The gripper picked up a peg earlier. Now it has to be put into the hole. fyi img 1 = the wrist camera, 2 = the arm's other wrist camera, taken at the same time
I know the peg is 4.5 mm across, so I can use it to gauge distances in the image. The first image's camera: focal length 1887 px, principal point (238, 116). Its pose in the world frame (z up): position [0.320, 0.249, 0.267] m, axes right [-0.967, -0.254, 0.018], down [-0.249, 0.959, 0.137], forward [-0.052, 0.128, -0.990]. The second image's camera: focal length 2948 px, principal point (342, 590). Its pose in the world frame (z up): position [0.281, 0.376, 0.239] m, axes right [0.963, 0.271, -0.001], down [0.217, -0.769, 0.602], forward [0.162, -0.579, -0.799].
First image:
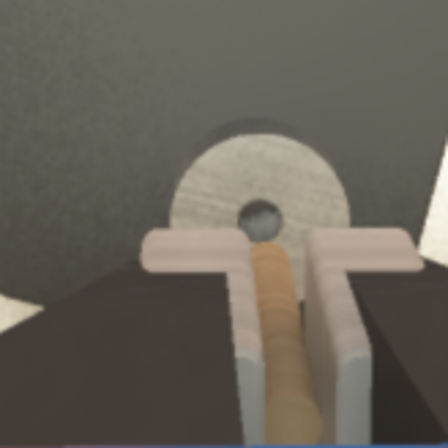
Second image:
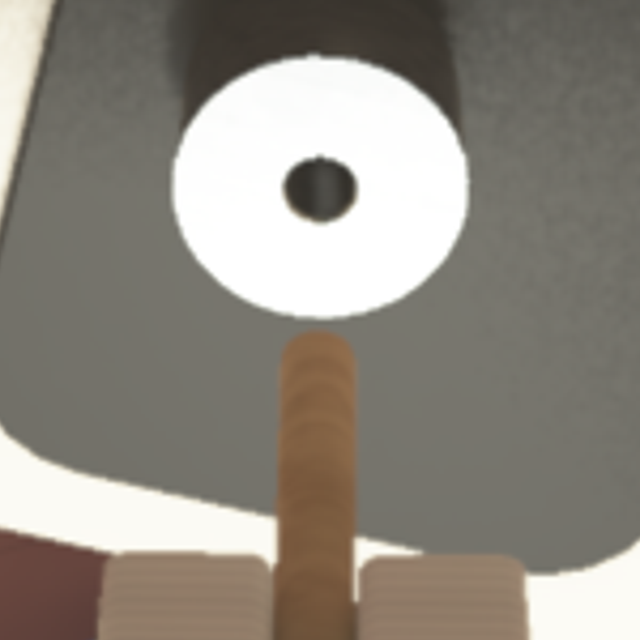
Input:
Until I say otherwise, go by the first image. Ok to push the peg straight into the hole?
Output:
Yes. It's lined up and straight, so push it straight in.
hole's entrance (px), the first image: (260, 222)
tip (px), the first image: (266, 264)
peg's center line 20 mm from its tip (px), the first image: (274, 317)
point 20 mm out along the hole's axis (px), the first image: (266, 263)
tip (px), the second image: (318, 362)
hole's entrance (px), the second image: (320, 190)
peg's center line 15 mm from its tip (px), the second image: (316, 507)
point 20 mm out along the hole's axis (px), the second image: (318, 356)
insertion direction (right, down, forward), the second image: [0.00, -0.60, 0.80]
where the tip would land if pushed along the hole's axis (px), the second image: (320, 190)
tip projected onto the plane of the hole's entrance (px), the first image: (260, 222)
